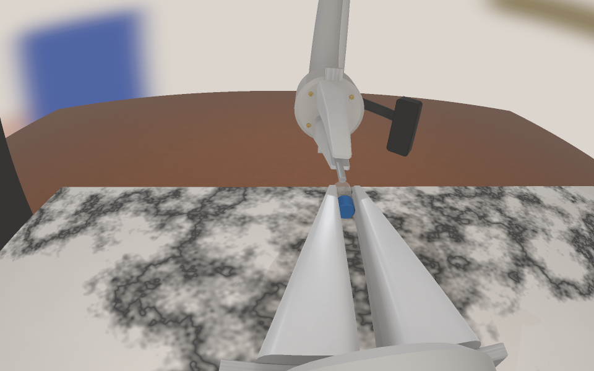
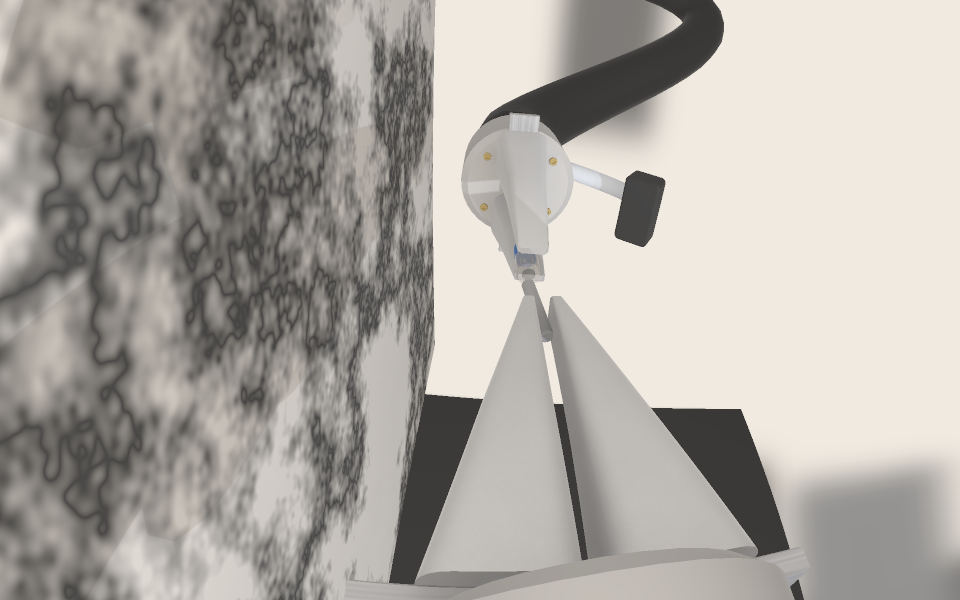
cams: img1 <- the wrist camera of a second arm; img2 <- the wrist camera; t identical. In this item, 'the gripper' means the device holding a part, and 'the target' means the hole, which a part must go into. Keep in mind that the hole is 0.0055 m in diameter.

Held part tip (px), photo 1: (342,180)
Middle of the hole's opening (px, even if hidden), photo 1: (341,188)
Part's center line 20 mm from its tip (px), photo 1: (338,162)
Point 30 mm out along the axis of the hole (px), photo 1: (337,164)
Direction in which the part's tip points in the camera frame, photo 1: [0.02, 0.64, -0.76]
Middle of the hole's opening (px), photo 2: (528,274)
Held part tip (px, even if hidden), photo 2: (527,283)
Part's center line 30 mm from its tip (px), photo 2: (545,332)
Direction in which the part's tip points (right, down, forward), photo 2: [-0.12, -0.58, 0.81]
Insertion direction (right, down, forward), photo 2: [0.02, -0.53, 0.85]
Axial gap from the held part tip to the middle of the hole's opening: 11.2 mm
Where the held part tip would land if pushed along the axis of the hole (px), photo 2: (525,269)
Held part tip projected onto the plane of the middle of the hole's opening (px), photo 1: (344,190)
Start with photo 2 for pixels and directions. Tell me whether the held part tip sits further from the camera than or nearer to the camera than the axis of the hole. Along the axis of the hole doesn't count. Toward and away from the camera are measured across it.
Nearer
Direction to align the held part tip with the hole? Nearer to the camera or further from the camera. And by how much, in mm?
Further, 2.2 mm
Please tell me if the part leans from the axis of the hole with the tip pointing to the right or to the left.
Left
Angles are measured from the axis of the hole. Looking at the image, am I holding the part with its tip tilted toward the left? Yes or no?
Yes
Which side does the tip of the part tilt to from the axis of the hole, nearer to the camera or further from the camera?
Nearer
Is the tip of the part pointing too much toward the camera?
Yes
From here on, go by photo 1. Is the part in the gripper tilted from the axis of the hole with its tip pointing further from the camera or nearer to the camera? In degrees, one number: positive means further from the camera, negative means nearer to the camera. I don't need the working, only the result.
9
